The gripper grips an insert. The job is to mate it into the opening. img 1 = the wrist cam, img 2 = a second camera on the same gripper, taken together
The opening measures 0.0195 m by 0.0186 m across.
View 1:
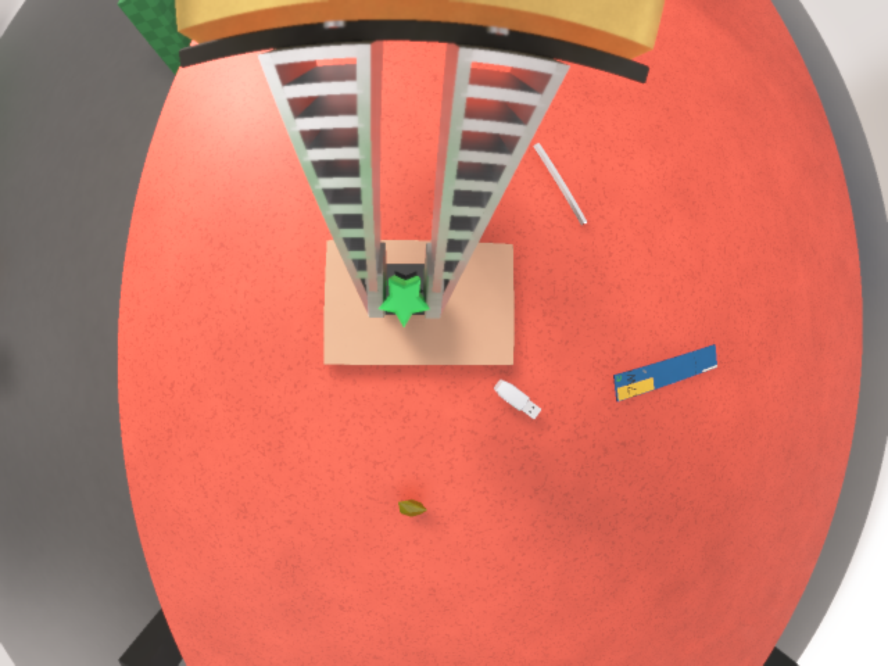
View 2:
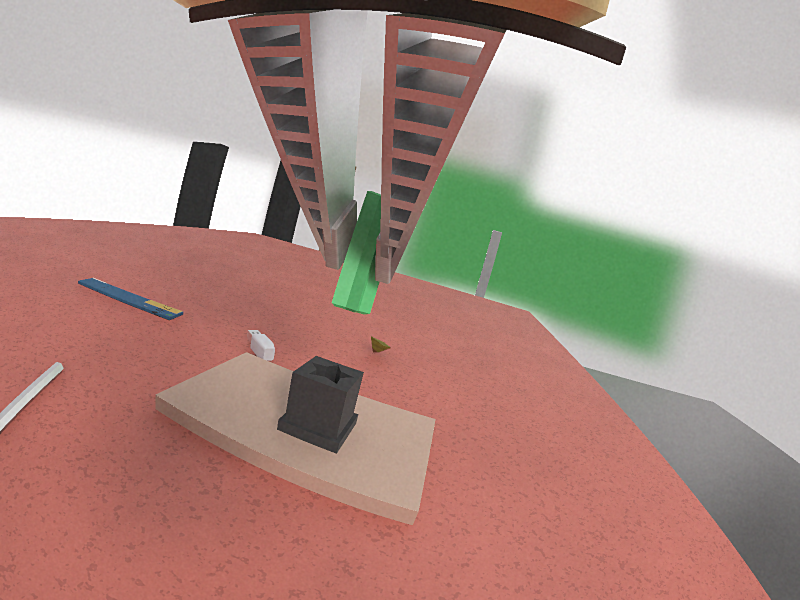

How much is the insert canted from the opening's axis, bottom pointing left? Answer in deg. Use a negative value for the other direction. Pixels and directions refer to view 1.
0
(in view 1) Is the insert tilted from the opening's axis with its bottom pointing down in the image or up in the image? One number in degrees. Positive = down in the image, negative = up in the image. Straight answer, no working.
-10
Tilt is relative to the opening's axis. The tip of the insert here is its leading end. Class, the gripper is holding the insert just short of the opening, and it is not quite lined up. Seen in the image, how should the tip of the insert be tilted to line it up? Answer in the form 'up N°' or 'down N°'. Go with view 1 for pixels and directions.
down 10°
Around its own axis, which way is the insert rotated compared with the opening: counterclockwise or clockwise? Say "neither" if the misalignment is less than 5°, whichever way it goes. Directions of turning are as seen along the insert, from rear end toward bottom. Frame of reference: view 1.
neither
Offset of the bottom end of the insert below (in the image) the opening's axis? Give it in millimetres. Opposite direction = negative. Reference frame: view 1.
6
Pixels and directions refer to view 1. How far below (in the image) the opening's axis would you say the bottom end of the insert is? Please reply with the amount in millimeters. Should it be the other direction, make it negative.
6
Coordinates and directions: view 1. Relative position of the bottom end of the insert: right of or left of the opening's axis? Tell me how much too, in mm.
0 mm
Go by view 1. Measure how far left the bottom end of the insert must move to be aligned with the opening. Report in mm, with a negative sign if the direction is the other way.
0
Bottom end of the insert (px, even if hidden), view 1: (405, 291)
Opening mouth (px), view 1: (405, 285)
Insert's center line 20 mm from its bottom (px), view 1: (405, 294)
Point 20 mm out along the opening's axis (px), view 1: (405, 280)
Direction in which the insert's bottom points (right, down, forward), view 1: [-0.09, -0.18, 0.98]
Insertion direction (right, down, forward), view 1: [-0.10, 0.01, 0.99]
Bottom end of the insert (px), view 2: (348, 309)
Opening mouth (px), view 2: (330, 372)
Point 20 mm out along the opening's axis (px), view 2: (340, 327)
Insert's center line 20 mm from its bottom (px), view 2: (362, 263)
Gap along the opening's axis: 26 mm
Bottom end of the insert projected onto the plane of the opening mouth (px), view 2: (334, 367)
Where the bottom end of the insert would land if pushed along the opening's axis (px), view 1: (405, 297)
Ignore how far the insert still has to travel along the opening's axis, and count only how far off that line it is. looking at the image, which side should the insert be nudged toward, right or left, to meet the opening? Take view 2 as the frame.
left
